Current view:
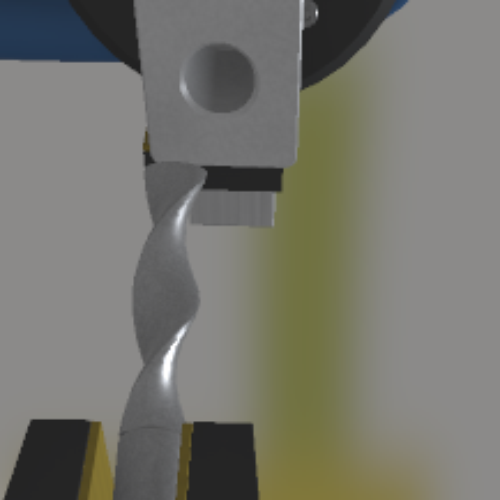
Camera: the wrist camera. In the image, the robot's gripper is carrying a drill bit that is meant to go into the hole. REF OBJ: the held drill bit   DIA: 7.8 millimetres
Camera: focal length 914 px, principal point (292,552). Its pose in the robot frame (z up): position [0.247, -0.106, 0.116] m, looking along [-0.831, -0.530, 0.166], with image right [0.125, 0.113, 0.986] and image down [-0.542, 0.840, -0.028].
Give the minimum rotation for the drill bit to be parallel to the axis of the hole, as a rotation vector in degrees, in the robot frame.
[-1, -1, -10]
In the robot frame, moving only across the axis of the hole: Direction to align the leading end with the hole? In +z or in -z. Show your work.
Move right ≈ 4.5 mm, along [-0.05, 0.11, 0.99]
Move away from the camera ≈ 0.0 mm, along [-1.00, -0.01, -0.05]
z: 4.5 × 0.99 + 0.0 × -0.05 = 4.5 mm
=> +z
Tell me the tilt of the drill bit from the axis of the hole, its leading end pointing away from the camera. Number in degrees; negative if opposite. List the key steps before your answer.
Leading end at (175,172)
30 mm back along its center line: (160,378)
If it were straight, that would be at (156,345)
The difference has a component of 36.0 px away from the camera
At about 6.57 px/mm, that's 36.0 / 6.57 = 5.5 mm
Its back end leans asin(5.5 / 30) = 11° that way, so its leading end points towards the camera
=> -11
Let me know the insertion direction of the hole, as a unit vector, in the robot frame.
[0.00, -0.99, 0.11]
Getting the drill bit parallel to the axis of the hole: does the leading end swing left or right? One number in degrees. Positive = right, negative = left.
1
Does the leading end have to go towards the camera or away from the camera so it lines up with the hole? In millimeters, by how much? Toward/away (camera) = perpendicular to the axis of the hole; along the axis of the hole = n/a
0.0 mm
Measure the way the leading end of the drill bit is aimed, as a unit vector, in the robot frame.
[0.18, -0.98, 0.10]
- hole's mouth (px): (219,82)
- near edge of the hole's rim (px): (223,47)
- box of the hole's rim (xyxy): [184, 47, 254, 115]
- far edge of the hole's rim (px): (216,115)
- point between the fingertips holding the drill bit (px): (152,491)
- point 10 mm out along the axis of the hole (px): (216,125)
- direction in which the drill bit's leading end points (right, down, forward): [0.01, -0.92, 0.38]
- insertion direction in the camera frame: [0.00, -0.84, 0.55]
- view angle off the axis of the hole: 30 degrees
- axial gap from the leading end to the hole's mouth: 21.2 mm
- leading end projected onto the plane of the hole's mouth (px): (186,77)
